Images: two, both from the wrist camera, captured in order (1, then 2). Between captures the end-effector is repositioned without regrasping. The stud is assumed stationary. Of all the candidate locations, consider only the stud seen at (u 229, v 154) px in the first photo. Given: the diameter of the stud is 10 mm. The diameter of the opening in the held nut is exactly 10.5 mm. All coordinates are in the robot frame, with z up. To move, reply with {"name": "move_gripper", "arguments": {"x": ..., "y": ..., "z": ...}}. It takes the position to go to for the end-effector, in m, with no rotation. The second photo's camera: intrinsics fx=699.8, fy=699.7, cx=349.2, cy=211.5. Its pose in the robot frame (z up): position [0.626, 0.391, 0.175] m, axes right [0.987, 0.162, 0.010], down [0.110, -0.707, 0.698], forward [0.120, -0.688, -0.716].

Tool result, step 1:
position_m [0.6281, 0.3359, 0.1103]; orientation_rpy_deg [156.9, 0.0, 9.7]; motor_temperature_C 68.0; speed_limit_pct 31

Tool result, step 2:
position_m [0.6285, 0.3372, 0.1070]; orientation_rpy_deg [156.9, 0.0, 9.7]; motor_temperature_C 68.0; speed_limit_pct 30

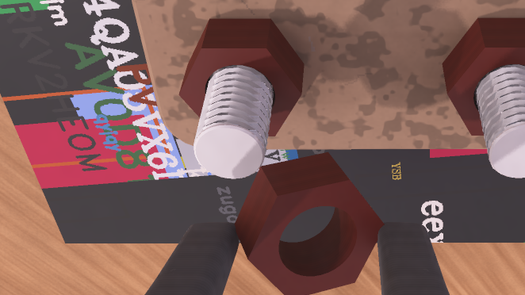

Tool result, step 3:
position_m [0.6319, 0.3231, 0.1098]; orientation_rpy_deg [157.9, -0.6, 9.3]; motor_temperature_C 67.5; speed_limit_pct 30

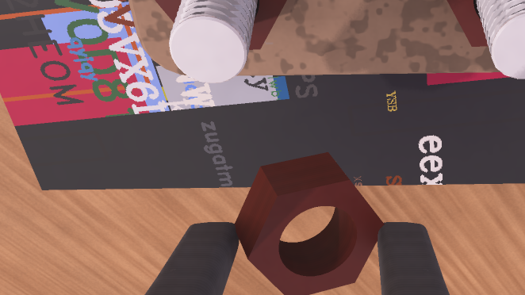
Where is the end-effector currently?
[0.6319, 0.3231, 0.1098]
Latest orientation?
[157.9, -0.6, 9.3]
